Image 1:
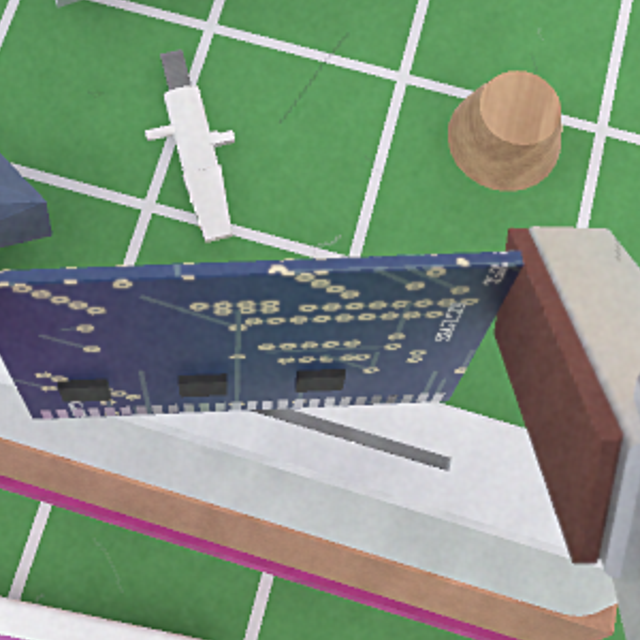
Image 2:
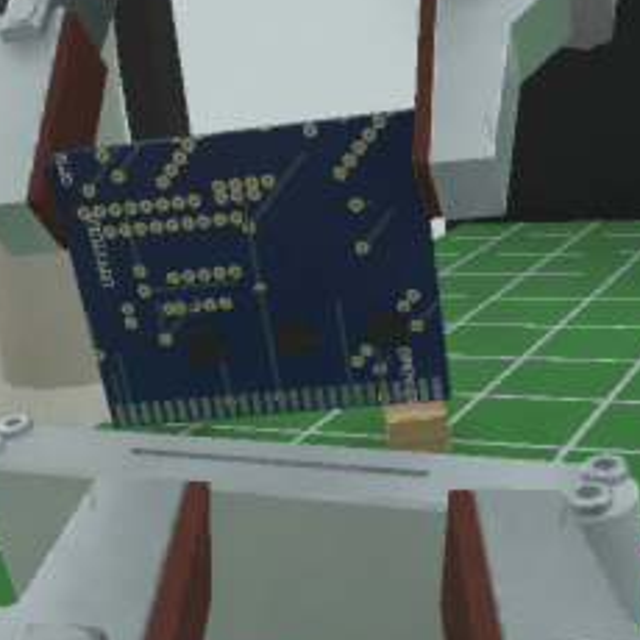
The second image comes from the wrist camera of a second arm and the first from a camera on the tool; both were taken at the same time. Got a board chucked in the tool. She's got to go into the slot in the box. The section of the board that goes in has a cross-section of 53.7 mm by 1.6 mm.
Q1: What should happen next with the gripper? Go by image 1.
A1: Turn the board 20° clockwise, as seen from its tail end. Shift the board 2.1 mm right and 2.5 mm farther from the camera. Then guide it straight in.
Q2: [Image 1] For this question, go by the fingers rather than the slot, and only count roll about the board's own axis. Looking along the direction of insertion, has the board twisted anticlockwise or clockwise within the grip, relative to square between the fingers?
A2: anticlockwise
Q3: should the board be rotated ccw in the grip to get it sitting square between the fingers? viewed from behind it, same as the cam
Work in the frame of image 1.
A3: no
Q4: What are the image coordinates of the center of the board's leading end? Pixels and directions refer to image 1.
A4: (242, 405)
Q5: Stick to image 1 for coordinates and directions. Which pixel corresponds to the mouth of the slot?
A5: (257, 406)
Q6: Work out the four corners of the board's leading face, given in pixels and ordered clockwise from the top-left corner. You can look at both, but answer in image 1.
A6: (39, 407), (441, 390), (442, 402), (38, 419)
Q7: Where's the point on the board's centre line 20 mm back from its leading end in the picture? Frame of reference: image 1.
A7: (243, 352)
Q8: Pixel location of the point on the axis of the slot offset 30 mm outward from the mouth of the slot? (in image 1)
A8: (270, 325)
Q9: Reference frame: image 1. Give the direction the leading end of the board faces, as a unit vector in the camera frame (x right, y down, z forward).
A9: [-0.02, 0.47, 0.88]
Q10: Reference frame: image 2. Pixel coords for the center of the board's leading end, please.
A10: (279, 412)
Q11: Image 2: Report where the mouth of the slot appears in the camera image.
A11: (271, 461)
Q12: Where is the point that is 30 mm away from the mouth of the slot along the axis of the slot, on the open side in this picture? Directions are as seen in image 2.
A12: (230, 283)
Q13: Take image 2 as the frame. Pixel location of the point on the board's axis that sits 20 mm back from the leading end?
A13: (257, 291)
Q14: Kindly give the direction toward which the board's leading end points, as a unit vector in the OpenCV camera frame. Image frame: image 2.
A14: [0.15, 0.88, 0.45]
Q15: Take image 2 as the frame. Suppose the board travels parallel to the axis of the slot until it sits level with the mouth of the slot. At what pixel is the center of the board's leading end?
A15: (288, 454)
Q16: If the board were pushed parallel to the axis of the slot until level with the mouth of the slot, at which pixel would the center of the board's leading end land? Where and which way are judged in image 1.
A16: (240, 421)
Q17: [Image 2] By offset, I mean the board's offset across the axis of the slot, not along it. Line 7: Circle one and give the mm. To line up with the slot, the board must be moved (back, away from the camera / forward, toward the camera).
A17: Forward, toward the camera, 1.4 mm
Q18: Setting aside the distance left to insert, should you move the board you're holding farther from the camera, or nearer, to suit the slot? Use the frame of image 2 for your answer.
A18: Nearer
